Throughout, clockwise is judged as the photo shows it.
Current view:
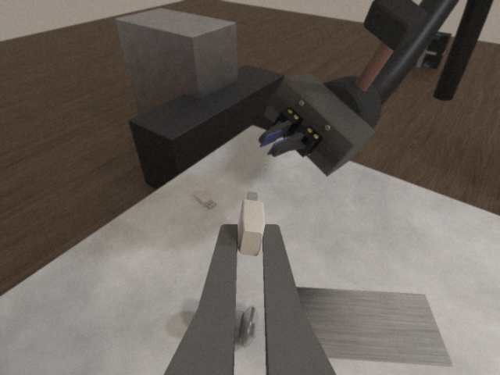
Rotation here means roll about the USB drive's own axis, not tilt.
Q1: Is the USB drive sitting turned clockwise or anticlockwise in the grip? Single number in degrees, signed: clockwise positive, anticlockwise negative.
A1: 9.3
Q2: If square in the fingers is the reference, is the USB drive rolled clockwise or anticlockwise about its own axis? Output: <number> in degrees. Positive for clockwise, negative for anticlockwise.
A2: 9.3
